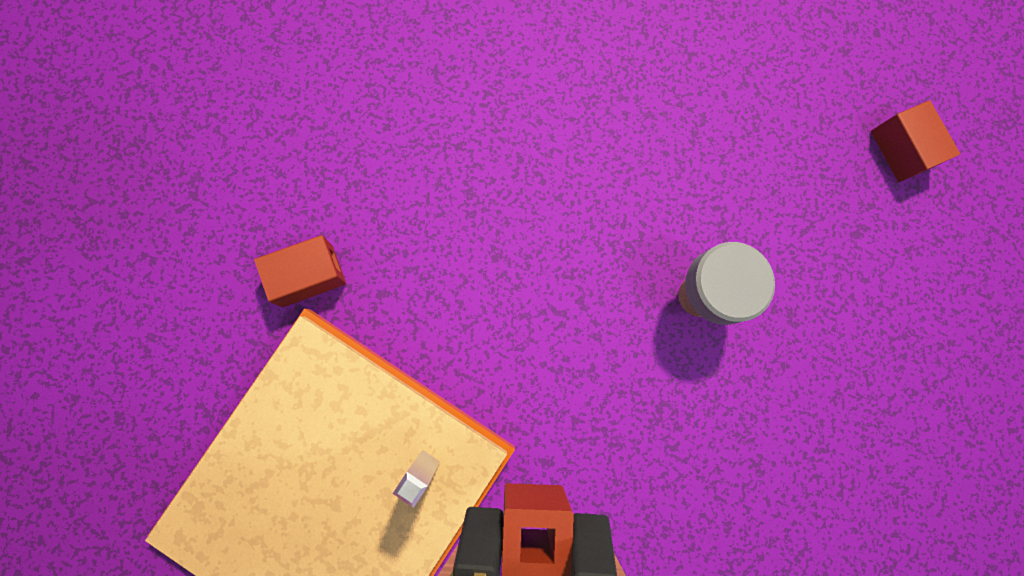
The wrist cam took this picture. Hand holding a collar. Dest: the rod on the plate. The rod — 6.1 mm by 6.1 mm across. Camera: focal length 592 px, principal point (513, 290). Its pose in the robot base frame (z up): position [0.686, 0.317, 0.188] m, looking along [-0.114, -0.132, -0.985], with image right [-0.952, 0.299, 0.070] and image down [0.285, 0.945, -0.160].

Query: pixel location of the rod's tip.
(409, 490)

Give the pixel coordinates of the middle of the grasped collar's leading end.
(532, 514)

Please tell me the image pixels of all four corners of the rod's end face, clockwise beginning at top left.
(407, 479), (421, 488), (411, 502), (397, 493)

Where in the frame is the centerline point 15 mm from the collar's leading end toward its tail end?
(536, 535)

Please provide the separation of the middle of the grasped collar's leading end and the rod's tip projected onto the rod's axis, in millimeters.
2

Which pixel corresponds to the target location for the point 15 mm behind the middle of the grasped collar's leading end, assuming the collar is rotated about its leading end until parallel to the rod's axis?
(536, 535)

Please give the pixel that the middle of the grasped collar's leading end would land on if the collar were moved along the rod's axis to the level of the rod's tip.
(532, 511)

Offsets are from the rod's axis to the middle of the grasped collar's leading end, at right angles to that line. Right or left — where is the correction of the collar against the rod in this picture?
Left

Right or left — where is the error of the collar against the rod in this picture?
Right

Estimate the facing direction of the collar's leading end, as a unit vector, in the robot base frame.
[-0.08, -0.06, -0.99]

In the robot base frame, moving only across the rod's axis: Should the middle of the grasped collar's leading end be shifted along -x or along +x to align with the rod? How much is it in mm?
26 mm +x

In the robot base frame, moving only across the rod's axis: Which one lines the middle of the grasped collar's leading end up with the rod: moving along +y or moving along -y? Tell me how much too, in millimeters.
13 mm -y

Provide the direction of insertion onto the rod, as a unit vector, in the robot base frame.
[-0.08, -0.06, -0.99]

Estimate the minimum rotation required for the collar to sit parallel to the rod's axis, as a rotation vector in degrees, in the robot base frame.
[0, 0, 0]

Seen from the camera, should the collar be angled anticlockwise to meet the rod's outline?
No

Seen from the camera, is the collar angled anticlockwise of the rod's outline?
Yes

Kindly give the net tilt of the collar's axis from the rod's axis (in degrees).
0.0
